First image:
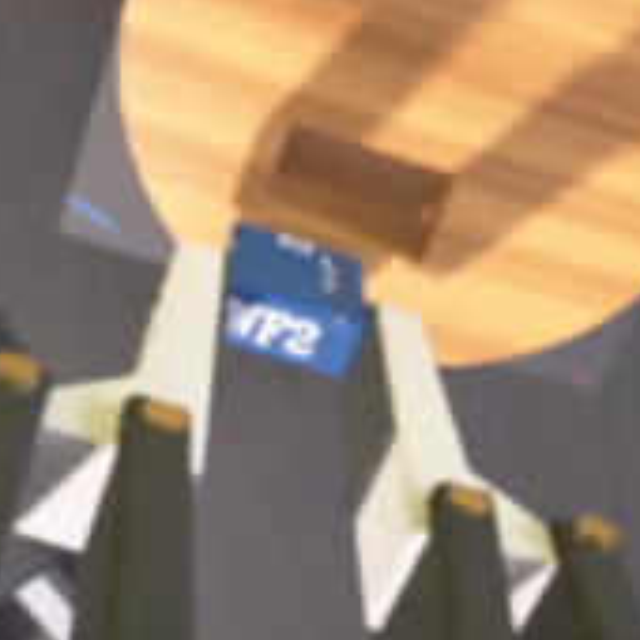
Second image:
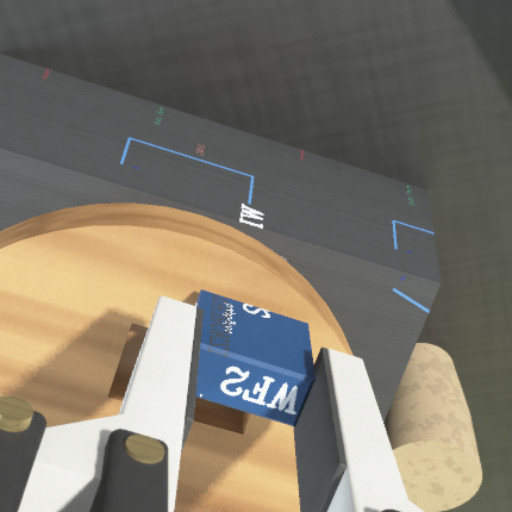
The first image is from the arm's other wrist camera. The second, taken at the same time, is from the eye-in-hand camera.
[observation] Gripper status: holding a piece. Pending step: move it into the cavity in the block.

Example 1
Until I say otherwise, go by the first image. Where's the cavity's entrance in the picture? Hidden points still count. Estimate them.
(357, 195)
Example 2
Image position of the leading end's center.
(286, 264)
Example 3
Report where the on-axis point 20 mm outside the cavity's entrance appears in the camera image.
(362, 257)
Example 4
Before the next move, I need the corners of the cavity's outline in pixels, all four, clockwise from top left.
(290, 122), (457, 176), (420, 263), (257, 213)
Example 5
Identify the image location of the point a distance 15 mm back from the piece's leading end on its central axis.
(287, 312)
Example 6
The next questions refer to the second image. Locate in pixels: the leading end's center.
(246, 327)
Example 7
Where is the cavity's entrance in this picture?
(188, 379)
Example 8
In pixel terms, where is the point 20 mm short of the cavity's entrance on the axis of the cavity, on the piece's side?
(185, 438)
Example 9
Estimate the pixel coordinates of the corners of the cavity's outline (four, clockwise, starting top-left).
(131, 322), (269, 362), (243, 434), (107, 396)
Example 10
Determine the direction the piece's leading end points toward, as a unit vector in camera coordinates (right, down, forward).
[-0.02, -0.31, 0.95]
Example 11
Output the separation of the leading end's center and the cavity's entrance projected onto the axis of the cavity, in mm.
1.5
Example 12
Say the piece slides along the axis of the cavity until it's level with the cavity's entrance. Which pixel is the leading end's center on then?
(245, 323)
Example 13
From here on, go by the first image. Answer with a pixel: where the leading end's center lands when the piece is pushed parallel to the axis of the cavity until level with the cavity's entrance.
(287, 260)
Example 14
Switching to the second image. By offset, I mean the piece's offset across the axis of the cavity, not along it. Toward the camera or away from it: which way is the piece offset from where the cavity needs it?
Toward
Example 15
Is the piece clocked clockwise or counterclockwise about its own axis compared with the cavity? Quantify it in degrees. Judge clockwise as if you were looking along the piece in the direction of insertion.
1° clockwise
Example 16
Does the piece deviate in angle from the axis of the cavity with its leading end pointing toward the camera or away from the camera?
toward
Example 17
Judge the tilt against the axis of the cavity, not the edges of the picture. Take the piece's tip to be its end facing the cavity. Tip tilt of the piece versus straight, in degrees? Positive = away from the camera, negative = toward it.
-2°
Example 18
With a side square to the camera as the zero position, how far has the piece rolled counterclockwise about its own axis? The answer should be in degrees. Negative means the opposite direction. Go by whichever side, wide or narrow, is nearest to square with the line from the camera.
-19
